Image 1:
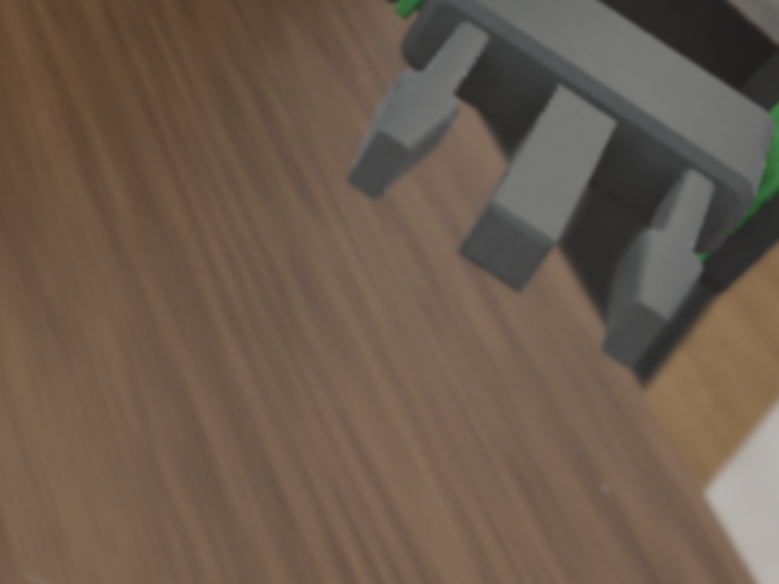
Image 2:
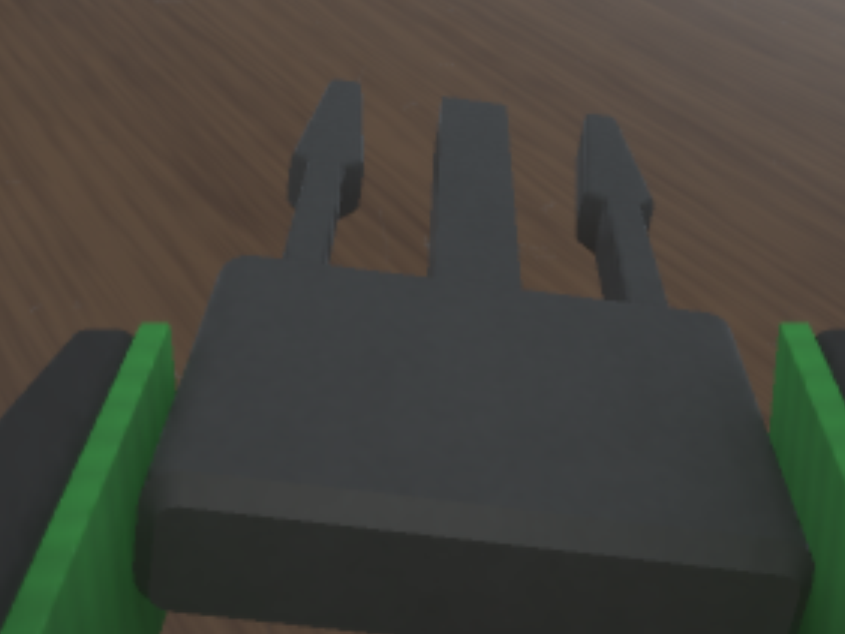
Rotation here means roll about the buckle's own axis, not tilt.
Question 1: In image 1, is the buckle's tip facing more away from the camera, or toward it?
Toward
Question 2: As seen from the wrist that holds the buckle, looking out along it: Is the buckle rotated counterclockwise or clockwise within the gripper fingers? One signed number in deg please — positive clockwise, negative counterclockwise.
9
